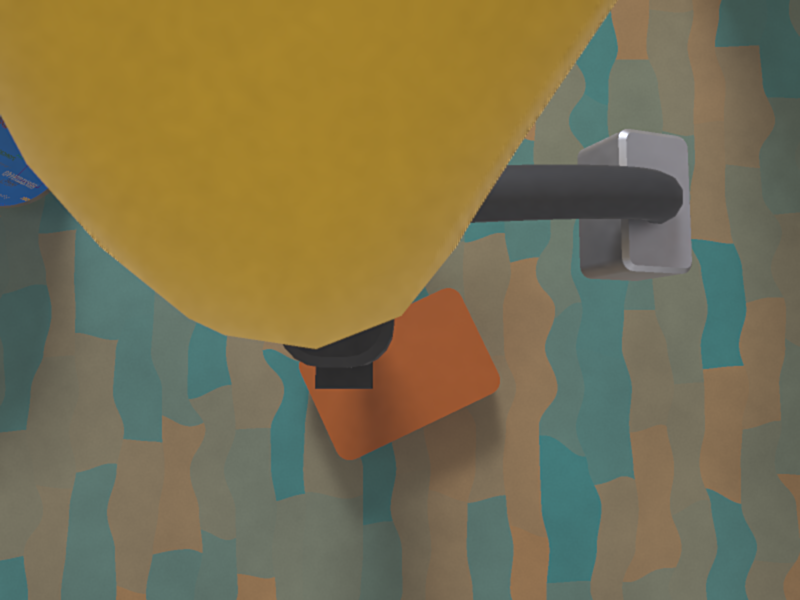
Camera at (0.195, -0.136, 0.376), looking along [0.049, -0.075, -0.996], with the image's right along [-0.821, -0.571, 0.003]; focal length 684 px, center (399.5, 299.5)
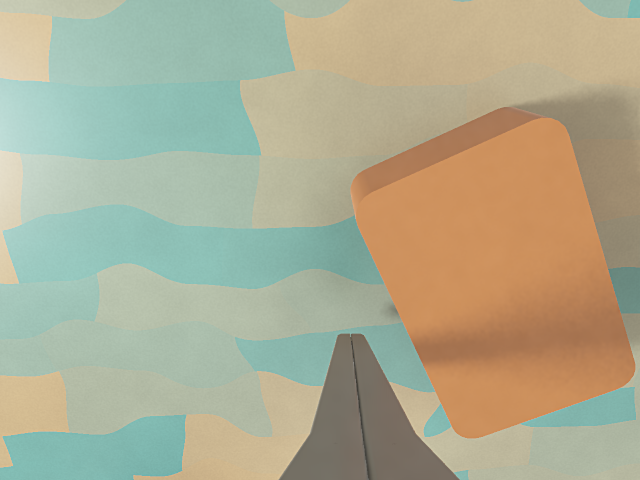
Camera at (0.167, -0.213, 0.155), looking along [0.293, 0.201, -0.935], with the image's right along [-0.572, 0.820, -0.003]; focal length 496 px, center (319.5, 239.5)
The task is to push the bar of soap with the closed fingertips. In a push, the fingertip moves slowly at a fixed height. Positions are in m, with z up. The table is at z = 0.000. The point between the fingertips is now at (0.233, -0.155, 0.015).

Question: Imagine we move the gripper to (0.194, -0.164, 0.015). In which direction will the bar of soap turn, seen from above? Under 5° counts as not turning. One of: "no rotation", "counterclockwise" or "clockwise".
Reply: clockwise
